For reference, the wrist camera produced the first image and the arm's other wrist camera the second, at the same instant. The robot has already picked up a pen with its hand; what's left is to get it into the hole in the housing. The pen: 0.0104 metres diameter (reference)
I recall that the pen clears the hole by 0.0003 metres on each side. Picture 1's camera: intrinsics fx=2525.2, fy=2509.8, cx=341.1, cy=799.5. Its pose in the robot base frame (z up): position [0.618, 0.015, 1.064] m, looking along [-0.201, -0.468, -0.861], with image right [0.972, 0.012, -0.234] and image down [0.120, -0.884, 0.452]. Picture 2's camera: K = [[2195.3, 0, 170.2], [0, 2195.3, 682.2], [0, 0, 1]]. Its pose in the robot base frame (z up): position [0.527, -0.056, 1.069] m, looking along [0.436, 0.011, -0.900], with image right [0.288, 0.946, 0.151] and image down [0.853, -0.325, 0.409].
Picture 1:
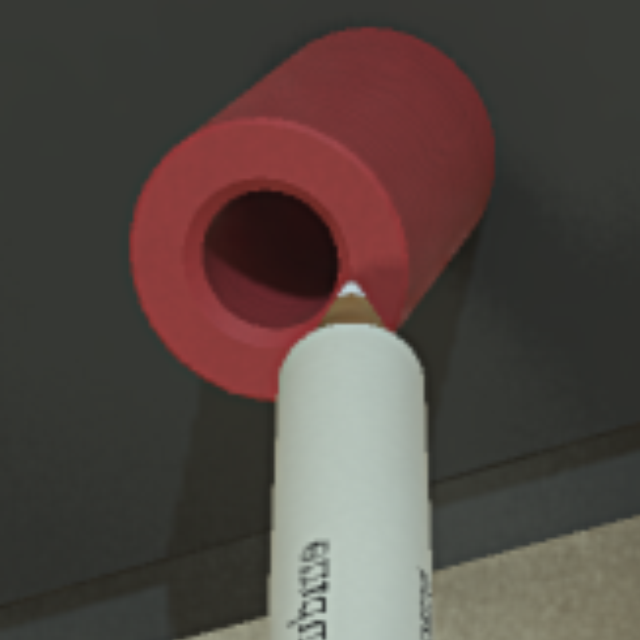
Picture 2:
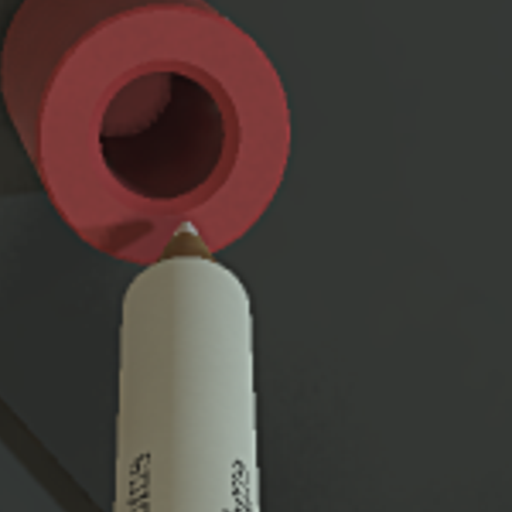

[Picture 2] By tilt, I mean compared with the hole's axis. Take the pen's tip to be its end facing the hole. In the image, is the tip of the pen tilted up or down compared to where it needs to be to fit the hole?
up
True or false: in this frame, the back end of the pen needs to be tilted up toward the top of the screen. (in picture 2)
True
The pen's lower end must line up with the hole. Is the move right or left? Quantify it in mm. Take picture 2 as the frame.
Left, 1.5 mm
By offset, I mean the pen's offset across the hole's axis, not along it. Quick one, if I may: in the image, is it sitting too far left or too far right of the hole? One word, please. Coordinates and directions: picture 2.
right
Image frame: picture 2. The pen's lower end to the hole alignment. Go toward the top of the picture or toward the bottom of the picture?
Up
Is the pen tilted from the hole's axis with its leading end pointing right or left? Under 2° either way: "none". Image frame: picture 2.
Right
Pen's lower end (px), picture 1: [351, 288]
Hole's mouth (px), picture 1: [266, 264]
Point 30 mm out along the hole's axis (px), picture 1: [148, 385]
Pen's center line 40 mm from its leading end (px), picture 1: [350, 602]
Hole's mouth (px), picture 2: [164, 138]
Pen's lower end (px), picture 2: [185, 227]
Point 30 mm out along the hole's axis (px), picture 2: [224, 214]
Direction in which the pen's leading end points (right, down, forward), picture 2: [0.00, -0.65, 0.76]
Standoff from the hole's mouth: 2.4 mm
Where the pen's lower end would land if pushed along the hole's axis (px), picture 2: [181, 221]
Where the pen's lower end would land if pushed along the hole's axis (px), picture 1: [358, 279]
